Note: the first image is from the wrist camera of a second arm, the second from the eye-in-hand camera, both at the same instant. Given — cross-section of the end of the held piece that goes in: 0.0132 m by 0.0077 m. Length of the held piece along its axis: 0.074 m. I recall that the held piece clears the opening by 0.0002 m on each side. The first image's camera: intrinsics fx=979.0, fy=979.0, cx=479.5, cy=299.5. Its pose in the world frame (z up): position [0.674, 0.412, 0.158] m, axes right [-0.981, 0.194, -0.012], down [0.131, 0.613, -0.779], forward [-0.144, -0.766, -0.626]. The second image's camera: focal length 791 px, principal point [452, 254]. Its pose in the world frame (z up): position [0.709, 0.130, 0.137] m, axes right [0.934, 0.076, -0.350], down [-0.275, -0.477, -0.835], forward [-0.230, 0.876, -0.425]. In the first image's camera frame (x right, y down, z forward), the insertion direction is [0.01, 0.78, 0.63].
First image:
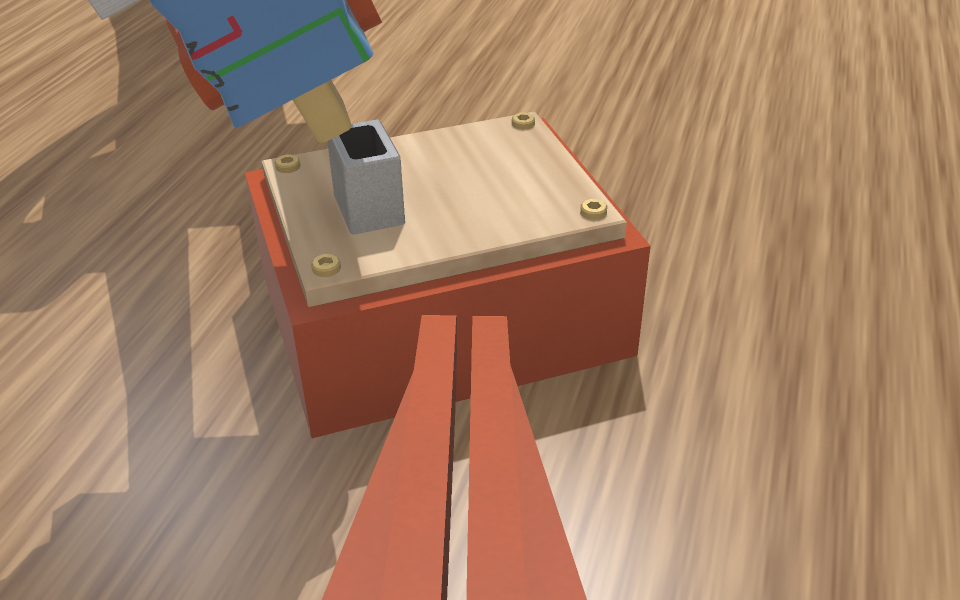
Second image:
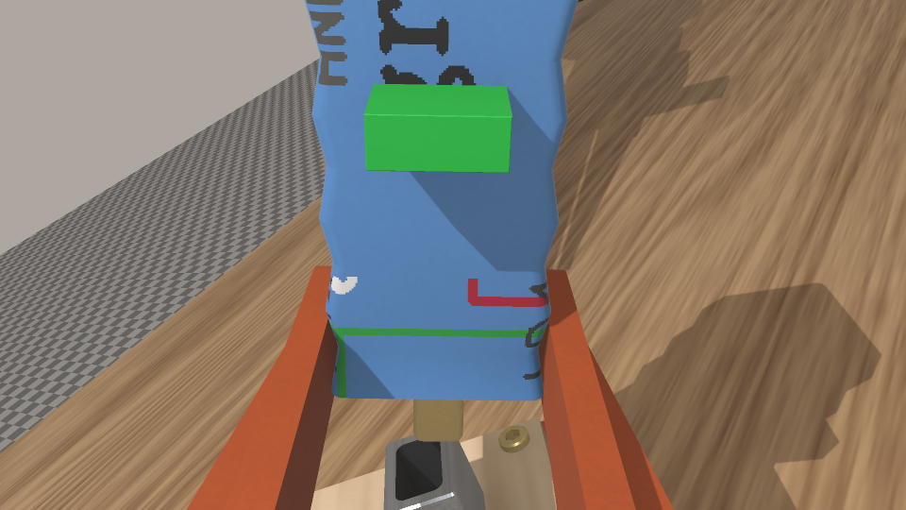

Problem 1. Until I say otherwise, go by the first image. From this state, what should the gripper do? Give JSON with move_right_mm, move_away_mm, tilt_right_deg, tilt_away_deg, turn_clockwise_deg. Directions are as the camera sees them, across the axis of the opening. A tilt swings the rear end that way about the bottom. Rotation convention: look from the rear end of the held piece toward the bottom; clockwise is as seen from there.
{"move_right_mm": 5.9, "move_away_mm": 3.1, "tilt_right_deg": 21, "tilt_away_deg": 2, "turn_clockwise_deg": -4}
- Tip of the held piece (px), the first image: [331, 122]
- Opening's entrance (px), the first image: [362, 141]
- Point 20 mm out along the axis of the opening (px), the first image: [353, 53]
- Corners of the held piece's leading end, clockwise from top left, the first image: [311, 116], [342, 101], [352, 128], [320, 144]
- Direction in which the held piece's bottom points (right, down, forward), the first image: [0.37, 0.67, 0.65]
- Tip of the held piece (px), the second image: [438, 415]
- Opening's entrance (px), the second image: [418, 466]
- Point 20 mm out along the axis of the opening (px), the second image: [370, 372]
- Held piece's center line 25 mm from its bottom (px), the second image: [440, 281]
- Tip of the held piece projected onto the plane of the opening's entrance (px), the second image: [453, 446]
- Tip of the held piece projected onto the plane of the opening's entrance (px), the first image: [335, 151]
